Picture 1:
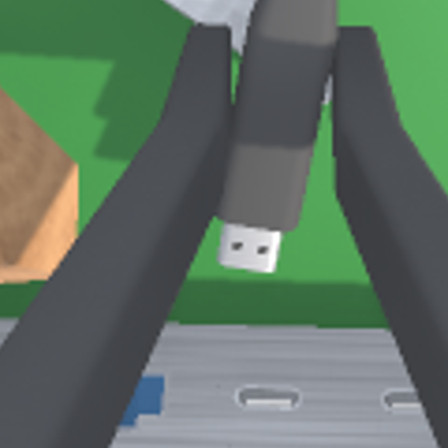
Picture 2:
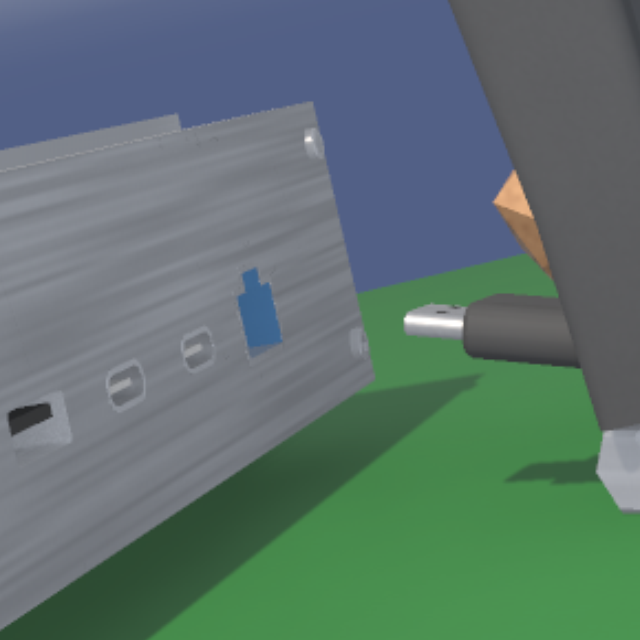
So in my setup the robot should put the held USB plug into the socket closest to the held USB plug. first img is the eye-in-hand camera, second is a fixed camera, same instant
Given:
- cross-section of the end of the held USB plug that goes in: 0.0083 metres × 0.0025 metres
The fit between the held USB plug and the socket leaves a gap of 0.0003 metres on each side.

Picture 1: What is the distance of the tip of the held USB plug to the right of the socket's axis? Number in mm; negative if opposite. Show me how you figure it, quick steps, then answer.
Tip at (245, 266), socket at (268, 397)
Gap along the axis ≈ 23.0 mm
Pushed straight in, it lands at (239, 390)
Its miss has a component of 29.8 px to the left
Scale that way ≈ 6.81 px/mm
Offset = 29.8 / 6.81 = 4.4 mm
Answer: -4.4
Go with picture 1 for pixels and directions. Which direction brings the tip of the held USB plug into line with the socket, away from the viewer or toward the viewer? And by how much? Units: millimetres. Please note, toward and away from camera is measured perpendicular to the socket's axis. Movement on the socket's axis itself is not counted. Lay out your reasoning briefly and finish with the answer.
Picture 1: tip at (245, 266), socket at (268, 397)
Picture 2: tip at (417, 319), socket at (198, 350)
Let g be the gap along the axis, d the offset away from picture 1's camera, and s the offset to the right in picture 1
s ≈ -4.4 mm
In picture 1 it looks 16.4 mm out along the axis: 0.68 g + 0.73 d + 0.01 s = 16.4
In picture 2 it looks 0.8 mm across the axis (down is positive): 1.0 d + 0.07 s = 0.8
Solving: g = 23.0 mm, d = 1.1 mm
Answer: 1.1 mm toward
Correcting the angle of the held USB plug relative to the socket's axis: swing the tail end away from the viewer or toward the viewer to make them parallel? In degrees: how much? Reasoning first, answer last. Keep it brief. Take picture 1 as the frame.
If it were straight, the held USB plug would be seen about 49° from end-on
It's seen about 63° from end-on
Its tail end leans 63 - 49 = 14° away from the viewer, so its tip points toward the viewer
Answer: 14° toward
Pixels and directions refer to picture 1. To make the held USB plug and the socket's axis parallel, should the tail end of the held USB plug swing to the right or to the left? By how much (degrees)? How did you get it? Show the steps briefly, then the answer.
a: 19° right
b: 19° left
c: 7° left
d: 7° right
Tip at (245, 266)
30 mm back along its center line: (286, 62)
If it were straight, that would be at (255, 81)
The difference has a component of 29.8 px to the right
At about 7.55 px/mm, that's 29.8 / 7.55 = 3.9 mm
Its tail end leans asin(3.9 / 30) = 7° that way, so its tip points to the left
Answer: c
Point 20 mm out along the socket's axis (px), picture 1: (275, 289)
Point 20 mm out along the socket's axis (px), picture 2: (377, 318)
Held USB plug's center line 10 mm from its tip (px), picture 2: (510, 327)
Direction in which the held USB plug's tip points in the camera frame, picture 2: [-0.84, -0.03, 0.55]
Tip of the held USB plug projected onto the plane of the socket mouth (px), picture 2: (214, 354)
